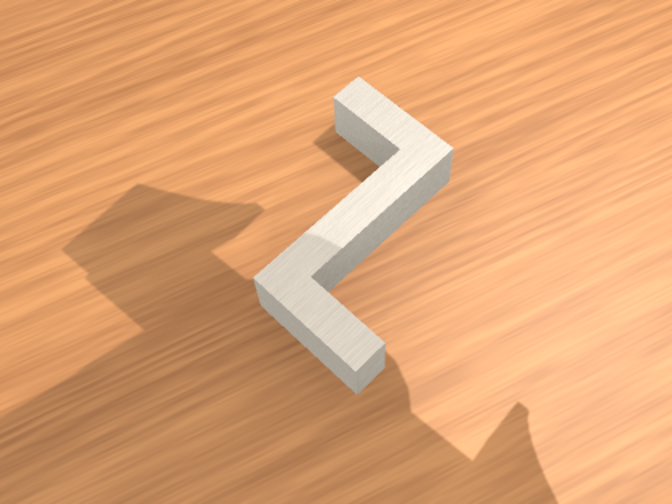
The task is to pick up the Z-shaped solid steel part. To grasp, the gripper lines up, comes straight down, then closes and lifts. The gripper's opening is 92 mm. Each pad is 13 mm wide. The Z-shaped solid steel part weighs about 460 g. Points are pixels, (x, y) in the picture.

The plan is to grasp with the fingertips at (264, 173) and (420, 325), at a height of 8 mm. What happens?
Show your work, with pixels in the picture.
Way in: clear.
The fingers overlap it by 16 mm from their tips.
Width at the pads: 14 mm
Once gripped, the pads press on it head-on.
Weight: about 460 g
Center of mass: (357, 226), 9 mm horizontally from the middle of where it's gripped
The pads can hold that.
Answer: It's held firmly, and lifts cleanly.
